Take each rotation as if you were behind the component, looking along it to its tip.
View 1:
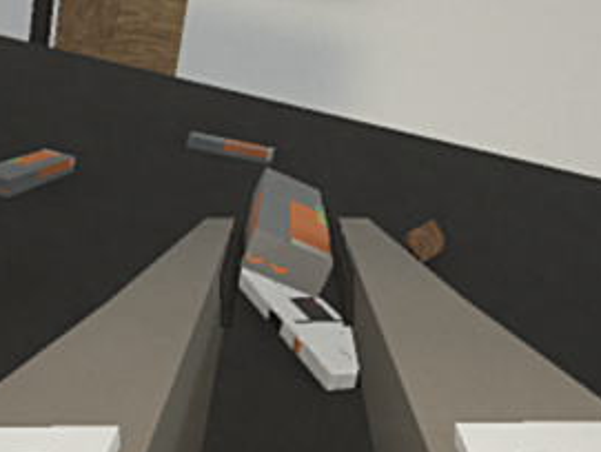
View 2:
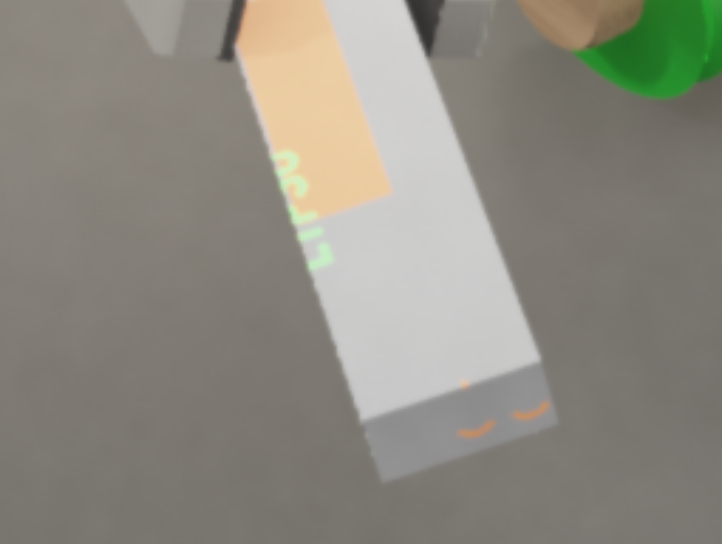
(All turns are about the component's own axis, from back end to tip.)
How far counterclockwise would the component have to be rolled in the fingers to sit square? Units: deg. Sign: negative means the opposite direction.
25
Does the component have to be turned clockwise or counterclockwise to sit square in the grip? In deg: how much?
Counterclockwise, 25°
